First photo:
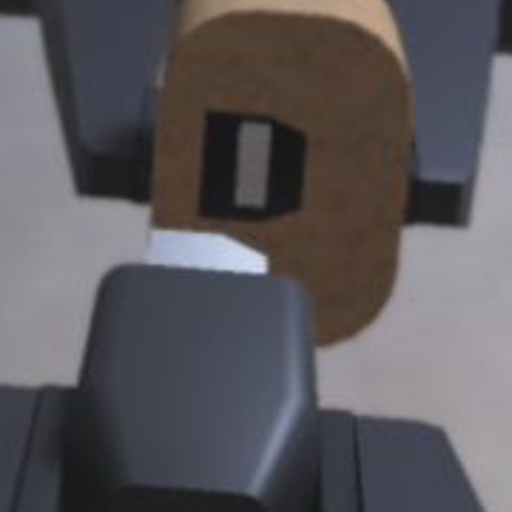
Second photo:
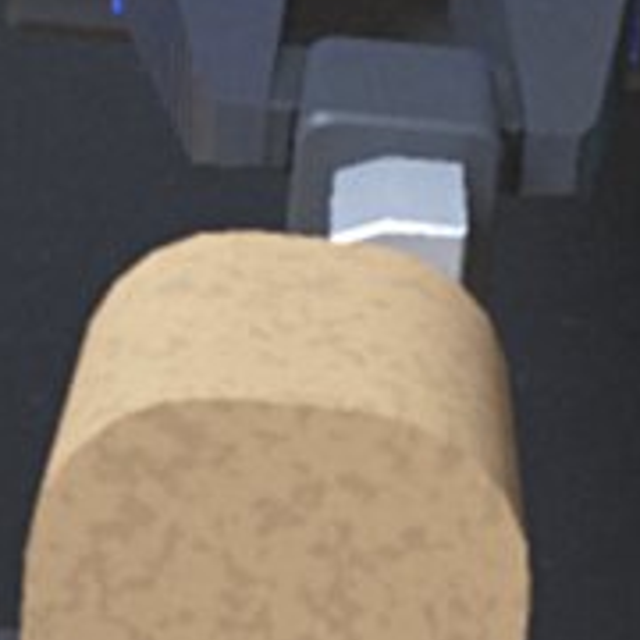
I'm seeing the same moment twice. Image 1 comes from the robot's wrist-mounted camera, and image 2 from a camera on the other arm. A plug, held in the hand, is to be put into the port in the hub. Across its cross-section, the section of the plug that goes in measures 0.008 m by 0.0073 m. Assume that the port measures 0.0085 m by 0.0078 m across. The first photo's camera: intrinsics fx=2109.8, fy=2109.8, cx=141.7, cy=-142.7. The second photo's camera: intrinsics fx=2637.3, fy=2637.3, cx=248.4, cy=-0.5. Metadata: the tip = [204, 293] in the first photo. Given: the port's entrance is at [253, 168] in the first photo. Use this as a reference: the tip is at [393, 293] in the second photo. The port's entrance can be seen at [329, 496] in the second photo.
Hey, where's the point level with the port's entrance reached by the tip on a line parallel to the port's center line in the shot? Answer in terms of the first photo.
[214, 166]

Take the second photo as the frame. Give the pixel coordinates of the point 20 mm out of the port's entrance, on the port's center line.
[338, 331]

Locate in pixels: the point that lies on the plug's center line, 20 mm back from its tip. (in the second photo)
[392, 178]

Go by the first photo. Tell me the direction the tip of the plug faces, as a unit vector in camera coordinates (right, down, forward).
[0.06, -0.16, 0.99]

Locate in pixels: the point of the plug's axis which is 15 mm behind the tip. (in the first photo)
[197, 389]

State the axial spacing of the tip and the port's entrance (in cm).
2.65 cm

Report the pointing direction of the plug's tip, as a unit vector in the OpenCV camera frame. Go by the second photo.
[-0.05, 0.25, -0.97]

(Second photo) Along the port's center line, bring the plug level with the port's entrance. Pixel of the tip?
[393, 504]

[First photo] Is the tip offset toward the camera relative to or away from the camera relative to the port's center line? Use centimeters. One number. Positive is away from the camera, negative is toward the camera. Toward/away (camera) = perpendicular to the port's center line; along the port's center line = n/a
0.00
